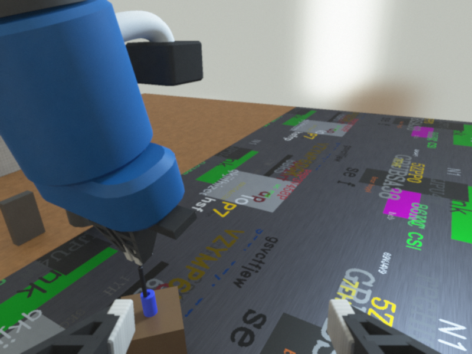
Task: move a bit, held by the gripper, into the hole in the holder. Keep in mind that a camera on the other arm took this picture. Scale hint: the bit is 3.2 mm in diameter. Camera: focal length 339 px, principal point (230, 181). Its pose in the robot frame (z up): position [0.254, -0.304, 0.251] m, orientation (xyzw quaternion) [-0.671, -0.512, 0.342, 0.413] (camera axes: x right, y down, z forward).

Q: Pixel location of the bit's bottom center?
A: (145, 296)
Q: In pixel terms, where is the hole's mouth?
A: (147, 293)
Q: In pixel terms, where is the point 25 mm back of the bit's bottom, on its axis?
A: (140, 267)
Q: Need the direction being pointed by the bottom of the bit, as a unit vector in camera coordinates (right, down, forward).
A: [0.04, 0.91, 0.42]
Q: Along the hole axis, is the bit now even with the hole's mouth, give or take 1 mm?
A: Yes
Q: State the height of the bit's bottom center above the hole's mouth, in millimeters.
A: 0 mm
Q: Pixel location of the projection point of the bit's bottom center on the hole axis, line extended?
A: (147, 293)
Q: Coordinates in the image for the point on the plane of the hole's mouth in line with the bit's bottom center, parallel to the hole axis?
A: (145, 296)
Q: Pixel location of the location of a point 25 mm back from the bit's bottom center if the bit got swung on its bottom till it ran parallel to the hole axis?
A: (140, 267)
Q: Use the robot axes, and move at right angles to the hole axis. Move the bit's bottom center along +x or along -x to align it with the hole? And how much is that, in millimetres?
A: -x, 2 mm
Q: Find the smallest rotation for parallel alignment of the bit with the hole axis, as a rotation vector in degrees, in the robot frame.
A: [0, 0, 0]
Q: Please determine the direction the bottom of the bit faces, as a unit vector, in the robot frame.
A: [0.00, 0.00, -1.00]
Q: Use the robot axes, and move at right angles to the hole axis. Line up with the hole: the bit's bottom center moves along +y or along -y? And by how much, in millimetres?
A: +y, 1 mm
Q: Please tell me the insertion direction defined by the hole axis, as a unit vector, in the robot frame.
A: [0.00, 0.00, -1.00]
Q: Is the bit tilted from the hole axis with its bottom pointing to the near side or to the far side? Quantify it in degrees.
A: 0.0°
